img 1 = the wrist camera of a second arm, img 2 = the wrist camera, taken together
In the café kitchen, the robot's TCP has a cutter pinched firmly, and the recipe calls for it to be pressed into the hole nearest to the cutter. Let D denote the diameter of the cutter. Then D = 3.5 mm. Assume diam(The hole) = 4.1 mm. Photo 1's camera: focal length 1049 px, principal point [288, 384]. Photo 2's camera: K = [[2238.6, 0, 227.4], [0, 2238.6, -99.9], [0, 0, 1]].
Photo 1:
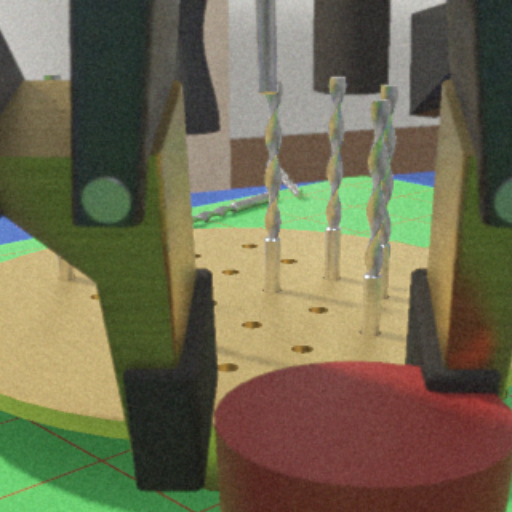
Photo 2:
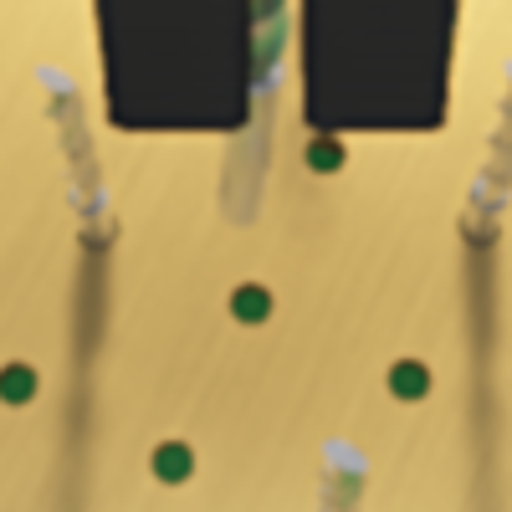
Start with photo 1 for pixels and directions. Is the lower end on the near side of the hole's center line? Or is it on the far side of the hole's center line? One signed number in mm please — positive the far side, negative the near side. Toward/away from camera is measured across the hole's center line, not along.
-1.7

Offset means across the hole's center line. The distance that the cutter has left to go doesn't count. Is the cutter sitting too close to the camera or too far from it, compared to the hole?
Too close

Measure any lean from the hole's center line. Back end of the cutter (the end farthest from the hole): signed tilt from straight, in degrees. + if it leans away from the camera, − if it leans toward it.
5.3°

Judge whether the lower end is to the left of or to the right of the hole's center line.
Right

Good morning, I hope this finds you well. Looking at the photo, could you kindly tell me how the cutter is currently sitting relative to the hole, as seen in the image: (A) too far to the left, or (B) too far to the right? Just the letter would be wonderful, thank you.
B
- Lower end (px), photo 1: [268, 94]
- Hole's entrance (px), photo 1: [252, 324]
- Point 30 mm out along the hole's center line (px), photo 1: [252, 165]
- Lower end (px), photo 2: [240, 207]
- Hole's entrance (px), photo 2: [251, 304]
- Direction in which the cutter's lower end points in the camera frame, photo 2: [-0.04, 0.47, 0.88]
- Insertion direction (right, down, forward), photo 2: [0.02, 0.41, 0.91]
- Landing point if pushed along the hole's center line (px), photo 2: [249, 339]
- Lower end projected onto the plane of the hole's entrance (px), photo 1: [267, 327]

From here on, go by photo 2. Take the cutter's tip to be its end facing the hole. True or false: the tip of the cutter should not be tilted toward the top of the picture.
False

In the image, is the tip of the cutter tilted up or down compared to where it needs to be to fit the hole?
down
